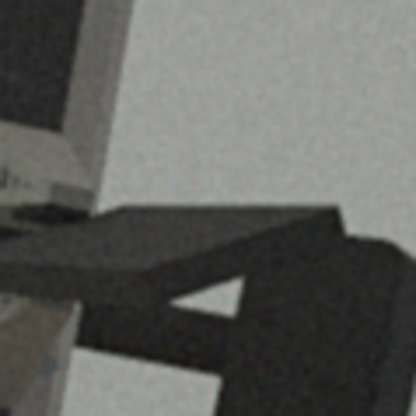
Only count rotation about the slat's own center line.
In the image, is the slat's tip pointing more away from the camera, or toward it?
toward

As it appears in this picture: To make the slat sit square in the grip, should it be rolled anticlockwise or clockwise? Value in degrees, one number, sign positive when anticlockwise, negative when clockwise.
-28

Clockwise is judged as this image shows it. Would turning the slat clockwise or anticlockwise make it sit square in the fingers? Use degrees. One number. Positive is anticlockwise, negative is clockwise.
-28
